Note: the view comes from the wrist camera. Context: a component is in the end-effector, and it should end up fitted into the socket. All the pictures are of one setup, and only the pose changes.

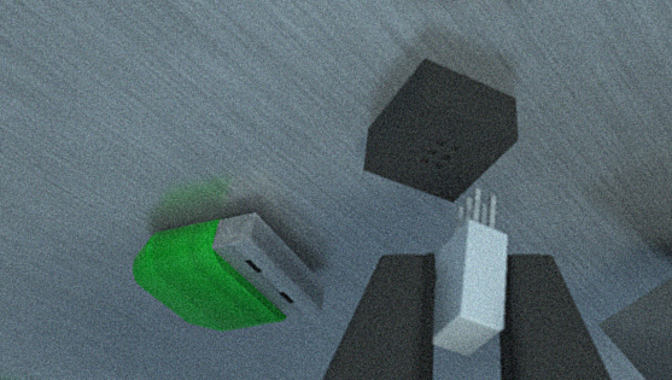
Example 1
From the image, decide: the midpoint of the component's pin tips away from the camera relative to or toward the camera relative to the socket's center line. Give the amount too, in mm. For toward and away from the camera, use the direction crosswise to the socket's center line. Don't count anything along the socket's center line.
Toward, 3 mm
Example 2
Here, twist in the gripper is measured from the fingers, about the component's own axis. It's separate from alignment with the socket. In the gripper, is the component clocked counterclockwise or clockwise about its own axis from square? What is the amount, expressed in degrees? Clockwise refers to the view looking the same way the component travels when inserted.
Clockwise, 29 degrees
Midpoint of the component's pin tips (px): (476, 202)
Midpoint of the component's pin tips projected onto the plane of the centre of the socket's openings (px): (475, 144)
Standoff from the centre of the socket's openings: 11 mm

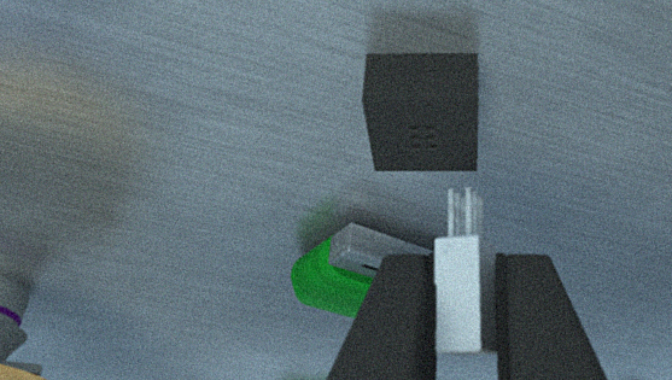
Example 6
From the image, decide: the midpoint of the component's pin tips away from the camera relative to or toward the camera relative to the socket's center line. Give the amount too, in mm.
Toward, 5 mm
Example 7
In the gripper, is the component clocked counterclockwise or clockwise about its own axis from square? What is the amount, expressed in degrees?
Counterclockwise, 18 degrees
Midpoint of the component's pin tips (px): (465, 193)
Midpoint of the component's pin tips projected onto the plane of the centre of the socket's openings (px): (465, 120)
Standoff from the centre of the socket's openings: 13 mm

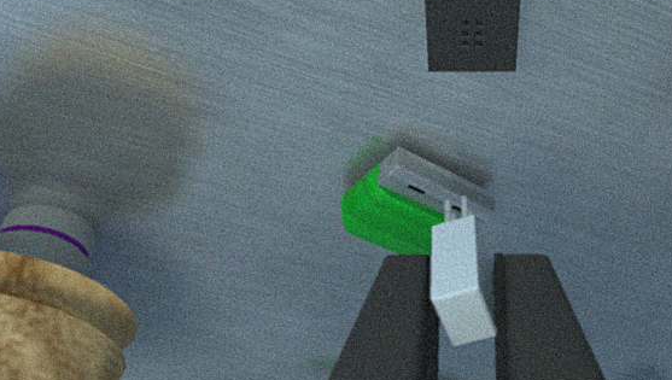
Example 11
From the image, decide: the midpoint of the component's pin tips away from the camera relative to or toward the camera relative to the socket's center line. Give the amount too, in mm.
0 mm
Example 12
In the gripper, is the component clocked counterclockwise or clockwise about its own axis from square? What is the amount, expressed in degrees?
Counterclockwise, 18 degrees
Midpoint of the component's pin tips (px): (461, 213)
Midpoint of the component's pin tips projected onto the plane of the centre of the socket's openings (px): (462, 32)
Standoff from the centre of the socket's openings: 41 mm

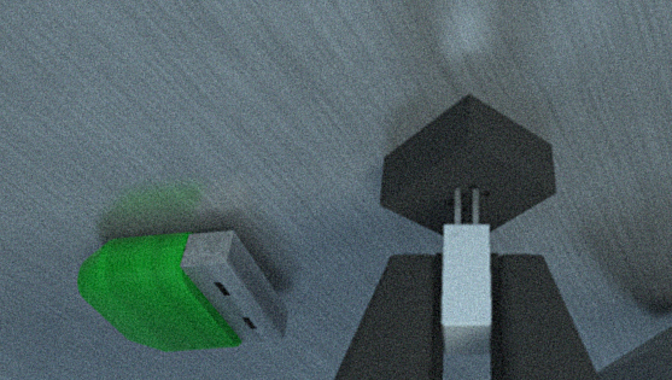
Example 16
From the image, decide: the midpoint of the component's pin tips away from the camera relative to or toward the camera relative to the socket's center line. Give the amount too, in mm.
0 mm
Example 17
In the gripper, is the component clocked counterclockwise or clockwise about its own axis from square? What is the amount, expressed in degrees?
0 degrees
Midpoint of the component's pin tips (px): (466, 200)
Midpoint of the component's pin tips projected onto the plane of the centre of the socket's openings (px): (466, 199)
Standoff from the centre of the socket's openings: 0 mm

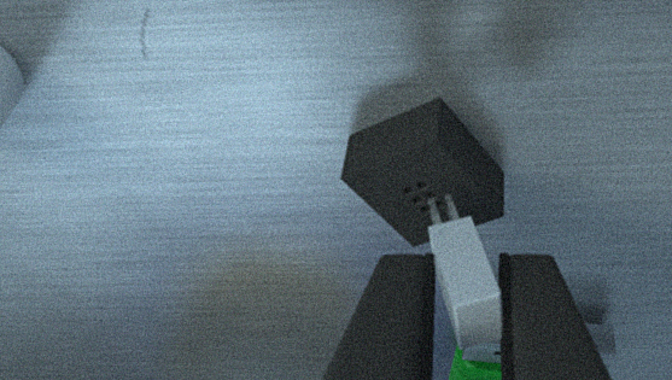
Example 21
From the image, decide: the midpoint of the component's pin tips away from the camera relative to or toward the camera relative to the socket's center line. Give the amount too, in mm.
Toward, 2 mm
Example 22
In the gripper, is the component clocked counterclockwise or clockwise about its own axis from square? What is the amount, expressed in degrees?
Counterclockwise, 5 degrees
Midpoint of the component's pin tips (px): (441, 210)
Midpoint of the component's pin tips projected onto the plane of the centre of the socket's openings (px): (442, 191)
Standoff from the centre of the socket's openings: 4 mm

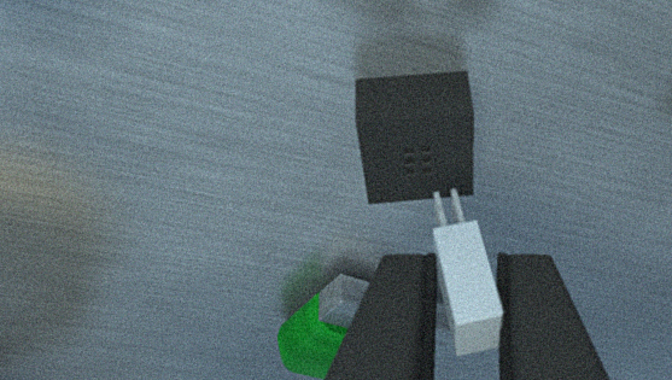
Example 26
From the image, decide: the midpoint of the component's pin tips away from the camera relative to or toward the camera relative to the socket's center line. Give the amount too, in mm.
0 mm
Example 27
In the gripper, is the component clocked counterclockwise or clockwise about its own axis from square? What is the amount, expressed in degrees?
0 degrees
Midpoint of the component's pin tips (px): (445, 203)
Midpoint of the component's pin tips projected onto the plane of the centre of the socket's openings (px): (440, 158)
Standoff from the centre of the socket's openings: 8 mm

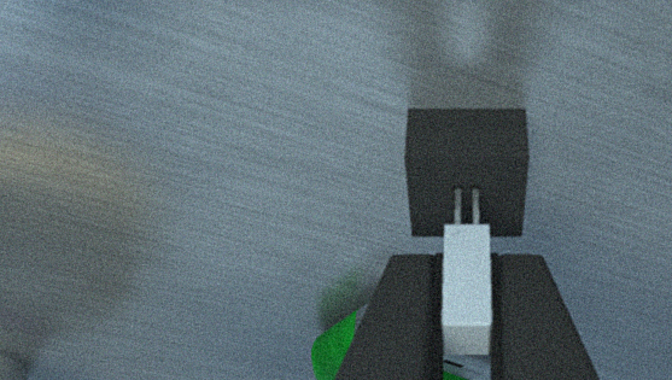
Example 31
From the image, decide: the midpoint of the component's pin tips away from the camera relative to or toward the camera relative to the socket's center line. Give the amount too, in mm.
0 mm
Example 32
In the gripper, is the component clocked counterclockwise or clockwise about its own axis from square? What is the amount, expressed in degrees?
0 degrees
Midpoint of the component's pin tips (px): (466, 200)
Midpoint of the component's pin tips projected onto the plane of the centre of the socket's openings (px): (466, 199)
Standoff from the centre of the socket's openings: 0 mm

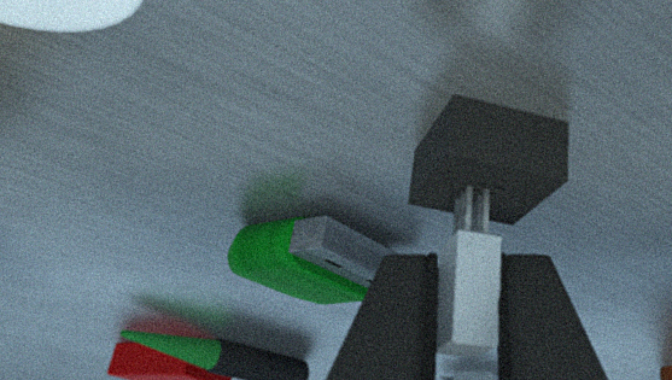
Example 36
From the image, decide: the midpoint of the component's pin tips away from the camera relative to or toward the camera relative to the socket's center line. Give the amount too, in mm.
0 mm
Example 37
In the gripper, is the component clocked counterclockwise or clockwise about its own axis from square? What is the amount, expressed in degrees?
Clockwise, 18 degrees
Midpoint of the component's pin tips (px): (471, 194)
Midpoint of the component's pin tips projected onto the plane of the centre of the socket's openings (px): (472, 193)
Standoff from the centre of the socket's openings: 0 mm
